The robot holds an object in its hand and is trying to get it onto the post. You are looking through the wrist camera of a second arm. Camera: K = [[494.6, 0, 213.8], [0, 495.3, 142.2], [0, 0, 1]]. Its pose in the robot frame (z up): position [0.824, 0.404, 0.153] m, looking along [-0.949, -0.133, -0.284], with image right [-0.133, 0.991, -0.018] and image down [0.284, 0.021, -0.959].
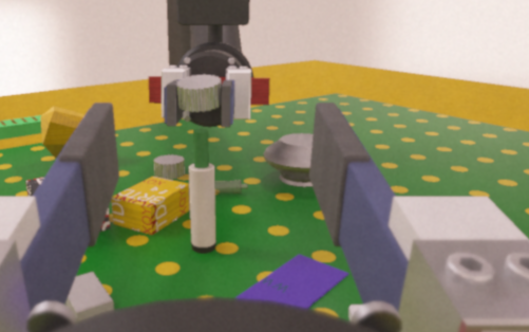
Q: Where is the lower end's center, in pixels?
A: (200, 103)
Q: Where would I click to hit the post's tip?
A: (200, 130)
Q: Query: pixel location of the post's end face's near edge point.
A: (200, 132)
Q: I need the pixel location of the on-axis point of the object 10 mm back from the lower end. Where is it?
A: (199, 87)
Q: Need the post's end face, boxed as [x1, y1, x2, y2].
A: [193, 128, 208, 132]
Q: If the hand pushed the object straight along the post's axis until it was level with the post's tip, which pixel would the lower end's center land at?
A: (201, 125)
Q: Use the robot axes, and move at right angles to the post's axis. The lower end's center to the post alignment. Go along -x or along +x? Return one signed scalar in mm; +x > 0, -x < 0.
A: 12.5
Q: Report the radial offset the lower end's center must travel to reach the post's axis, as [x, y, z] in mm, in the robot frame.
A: [12.5, 1.8, 0.0]
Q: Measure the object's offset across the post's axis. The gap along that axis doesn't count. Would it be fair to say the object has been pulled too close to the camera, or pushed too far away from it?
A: pushed
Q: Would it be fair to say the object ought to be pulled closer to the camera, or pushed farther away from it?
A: pulled
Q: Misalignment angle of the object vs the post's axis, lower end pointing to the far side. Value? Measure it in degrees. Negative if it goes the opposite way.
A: 9
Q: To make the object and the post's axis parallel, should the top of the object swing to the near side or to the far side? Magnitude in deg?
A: 9° to the far side
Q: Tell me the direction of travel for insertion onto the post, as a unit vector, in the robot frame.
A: [0.00, 0.00, -1.00]
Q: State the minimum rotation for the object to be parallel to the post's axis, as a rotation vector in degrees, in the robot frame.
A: [-2, -9, 0]
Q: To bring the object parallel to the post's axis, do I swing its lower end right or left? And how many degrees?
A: 3° left
